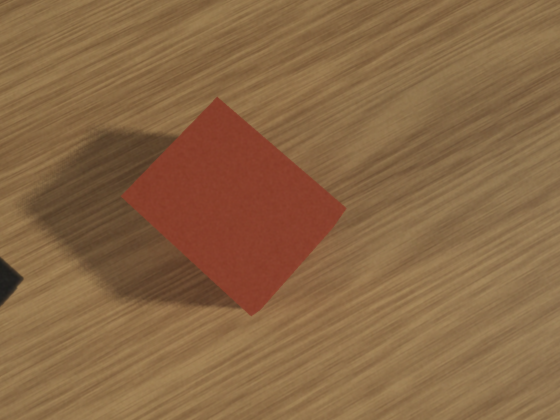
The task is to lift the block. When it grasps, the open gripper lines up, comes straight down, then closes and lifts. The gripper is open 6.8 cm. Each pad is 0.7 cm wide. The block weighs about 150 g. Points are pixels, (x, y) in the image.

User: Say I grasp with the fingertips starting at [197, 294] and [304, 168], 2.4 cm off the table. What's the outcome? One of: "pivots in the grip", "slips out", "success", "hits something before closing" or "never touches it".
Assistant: success
